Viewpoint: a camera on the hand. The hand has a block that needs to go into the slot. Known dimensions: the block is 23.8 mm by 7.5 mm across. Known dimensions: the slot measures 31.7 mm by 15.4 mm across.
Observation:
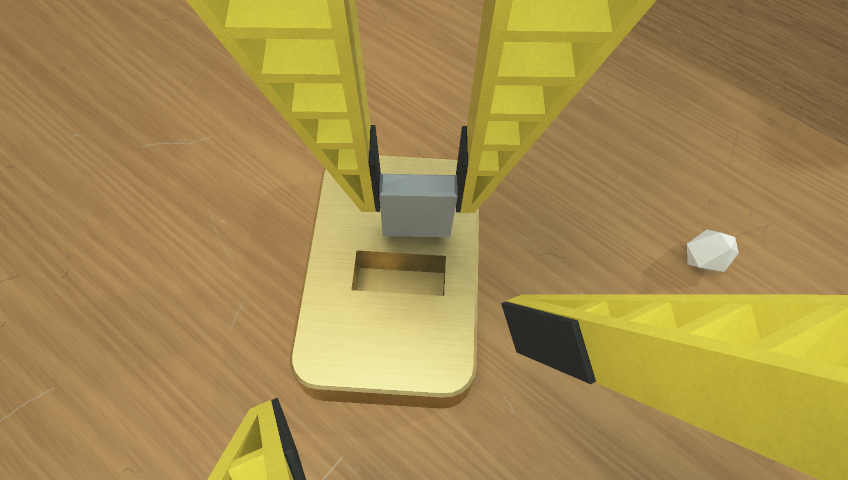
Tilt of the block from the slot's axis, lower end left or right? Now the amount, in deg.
1° left
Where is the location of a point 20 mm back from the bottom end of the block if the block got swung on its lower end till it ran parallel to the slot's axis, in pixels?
(416, 197)
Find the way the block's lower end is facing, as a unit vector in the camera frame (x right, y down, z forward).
[-0.03, 0.40, 0.92]
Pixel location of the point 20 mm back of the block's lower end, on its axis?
(417, 203)
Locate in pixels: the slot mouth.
(399, 272)
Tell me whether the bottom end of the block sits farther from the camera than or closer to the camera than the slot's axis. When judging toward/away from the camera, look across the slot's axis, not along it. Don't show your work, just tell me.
Farther
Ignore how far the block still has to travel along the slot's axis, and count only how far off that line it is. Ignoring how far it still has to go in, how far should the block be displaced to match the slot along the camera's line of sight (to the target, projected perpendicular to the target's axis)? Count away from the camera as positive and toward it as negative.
-17 mm
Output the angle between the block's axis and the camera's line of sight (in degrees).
24
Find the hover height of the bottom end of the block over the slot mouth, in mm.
2
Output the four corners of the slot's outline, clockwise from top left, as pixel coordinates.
(356, 250), (446, 255), (444, 296), (351, 290)
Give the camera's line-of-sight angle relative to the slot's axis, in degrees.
26
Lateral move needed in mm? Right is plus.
-6 mm
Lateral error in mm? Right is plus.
6 mm
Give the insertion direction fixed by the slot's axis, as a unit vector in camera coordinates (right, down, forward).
[-0.02, 0.49, 0.87]
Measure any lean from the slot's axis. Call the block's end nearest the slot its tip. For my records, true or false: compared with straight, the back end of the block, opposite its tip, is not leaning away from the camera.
True
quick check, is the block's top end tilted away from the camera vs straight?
no
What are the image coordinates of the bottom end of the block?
(416, 228)
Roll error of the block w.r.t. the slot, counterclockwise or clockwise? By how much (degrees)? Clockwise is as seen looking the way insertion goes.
3° counterclockwise
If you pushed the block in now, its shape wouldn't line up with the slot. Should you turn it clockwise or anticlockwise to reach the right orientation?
Turn it clockwise.
